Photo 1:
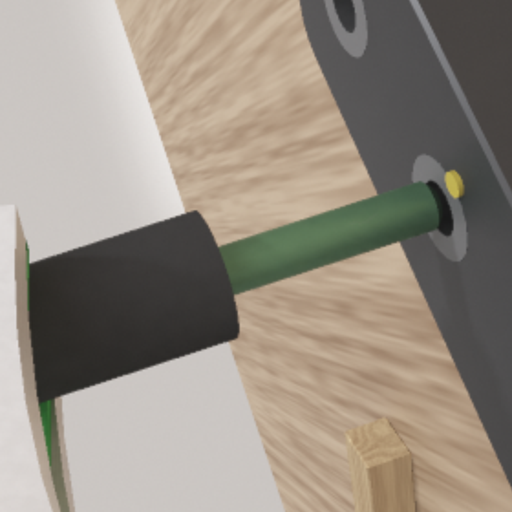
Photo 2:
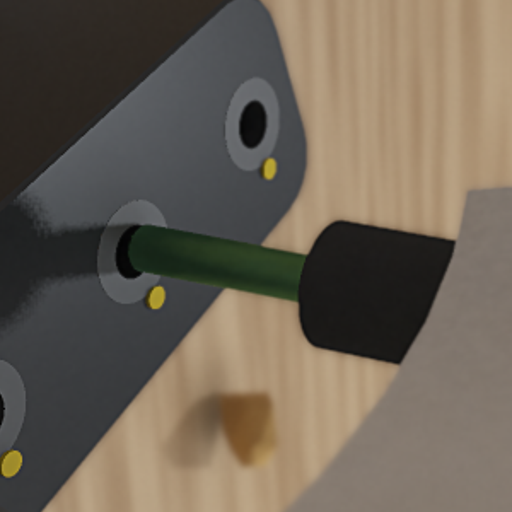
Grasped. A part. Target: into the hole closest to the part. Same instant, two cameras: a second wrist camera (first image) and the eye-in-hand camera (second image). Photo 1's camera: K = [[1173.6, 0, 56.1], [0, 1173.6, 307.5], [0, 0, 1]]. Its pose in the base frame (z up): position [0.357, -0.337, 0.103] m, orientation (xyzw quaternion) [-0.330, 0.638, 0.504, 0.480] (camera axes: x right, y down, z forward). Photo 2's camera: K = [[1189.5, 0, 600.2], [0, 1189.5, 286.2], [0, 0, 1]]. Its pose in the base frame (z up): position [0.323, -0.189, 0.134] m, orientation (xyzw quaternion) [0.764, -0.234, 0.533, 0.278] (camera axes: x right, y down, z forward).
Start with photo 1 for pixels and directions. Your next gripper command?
It's lined up and straight, so push it straight in.
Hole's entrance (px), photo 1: [439, 208]
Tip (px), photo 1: [434, 203]
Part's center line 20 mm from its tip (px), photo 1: [190, 282]
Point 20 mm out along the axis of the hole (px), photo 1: [196, 292]
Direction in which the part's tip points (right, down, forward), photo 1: [0.95, -0.31, 0.04]
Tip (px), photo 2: [138, 246]
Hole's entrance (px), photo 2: [133, 251]
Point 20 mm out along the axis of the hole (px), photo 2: [347, 294]
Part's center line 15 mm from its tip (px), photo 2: [298, 277]
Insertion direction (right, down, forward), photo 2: [-0.94, -0.17, 0.28]
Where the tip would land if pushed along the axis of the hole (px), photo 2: [137, 246]
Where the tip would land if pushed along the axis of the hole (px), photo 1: [436, 202]
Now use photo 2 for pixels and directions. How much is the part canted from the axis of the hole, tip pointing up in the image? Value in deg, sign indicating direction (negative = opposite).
0
